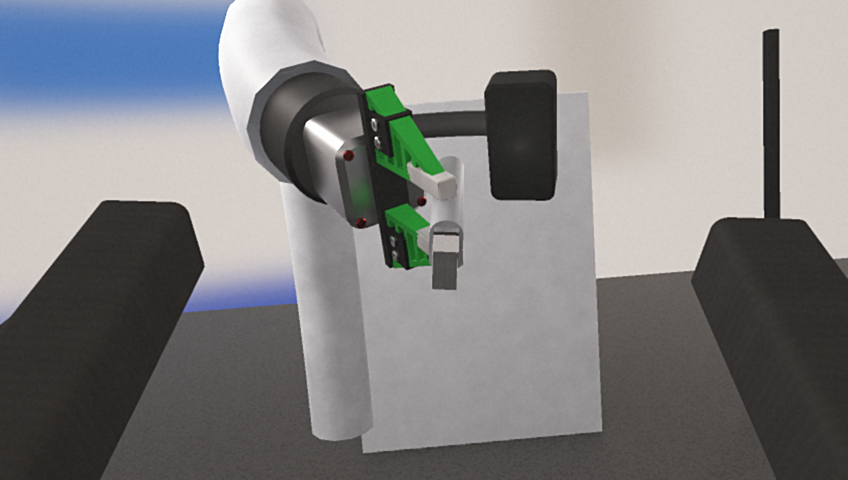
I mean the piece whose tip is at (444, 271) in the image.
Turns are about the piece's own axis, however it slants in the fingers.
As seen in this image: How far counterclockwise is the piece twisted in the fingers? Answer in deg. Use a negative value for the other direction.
-7
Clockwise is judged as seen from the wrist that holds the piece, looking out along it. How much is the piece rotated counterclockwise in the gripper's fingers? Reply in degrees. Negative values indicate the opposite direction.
7
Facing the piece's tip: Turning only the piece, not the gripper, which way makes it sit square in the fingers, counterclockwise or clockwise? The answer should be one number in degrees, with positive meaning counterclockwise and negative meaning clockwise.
7
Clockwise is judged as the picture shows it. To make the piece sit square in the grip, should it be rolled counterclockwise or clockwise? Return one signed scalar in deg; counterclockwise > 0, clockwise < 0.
7
